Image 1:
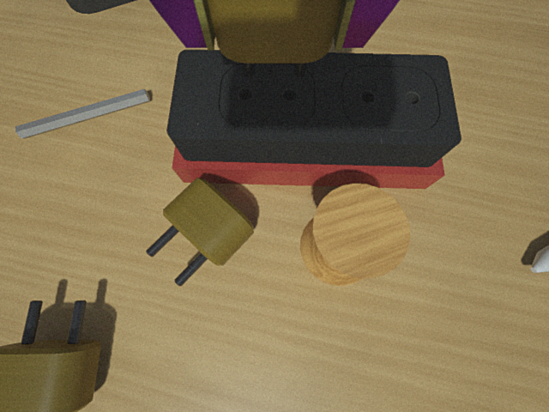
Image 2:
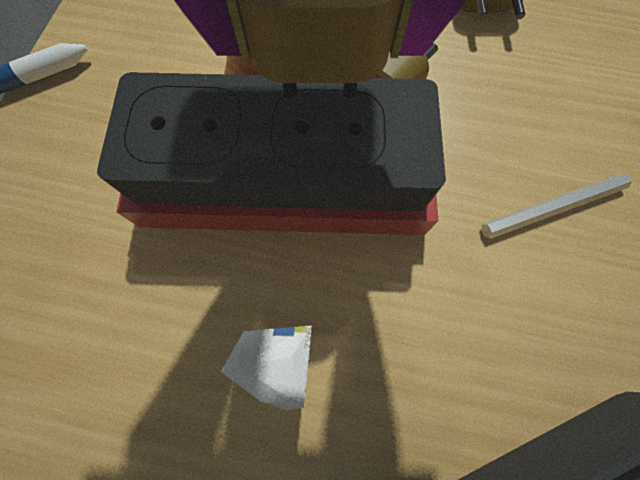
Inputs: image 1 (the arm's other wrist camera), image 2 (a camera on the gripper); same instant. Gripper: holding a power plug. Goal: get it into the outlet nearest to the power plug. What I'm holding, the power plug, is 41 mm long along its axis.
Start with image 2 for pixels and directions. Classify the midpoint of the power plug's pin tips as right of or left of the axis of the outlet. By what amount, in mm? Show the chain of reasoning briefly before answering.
Leading end at (320, 93), outlet at (328, 127)
Gap along the axis ≈ 14.6 mm
Pushed straight in, it lands at (320, 122)
Its miss has a component of 8.5 px left
Scale that way ≈ 2.76 px/mm
Offset = 8.5 / 2.76 = 3.1 mm
Final answer: 3.1 mm left
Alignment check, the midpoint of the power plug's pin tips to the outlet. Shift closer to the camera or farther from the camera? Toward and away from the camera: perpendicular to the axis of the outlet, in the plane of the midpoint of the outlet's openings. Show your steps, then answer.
Image 2: leading end at (320, 93), outlet at (328, 127)
Image 1: leading end at (274, 73), outlet at (267, 94)
Let g be the gap along the axis, d the offset away from image 2's camera, and s the offset to the right in image 2
s ≈ -3.1 mm
In image 2 it looks 10.2 mm out along the axis: 0.58 g + 0.81 d + 0.02 s = 10.2
In image 1 it looks 7.2 mm out along the axis: 0.62 g - 0.79 d + 0.04 s = 7.2
Solving: g = 14.6 mm, d = 2.2 mm
Final answer: closer
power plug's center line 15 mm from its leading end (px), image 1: (274, 40)
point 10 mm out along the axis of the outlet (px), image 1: (266, 77)
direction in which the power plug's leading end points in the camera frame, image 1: [0.00, 0.29, 0.96]
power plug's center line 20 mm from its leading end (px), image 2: (320, 40)
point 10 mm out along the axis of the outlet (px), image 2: (329, 108)
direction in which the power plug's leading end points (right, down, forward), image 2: [0.00, 0.29, 0.96]
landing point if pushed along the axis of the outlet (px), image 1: (274, 98)
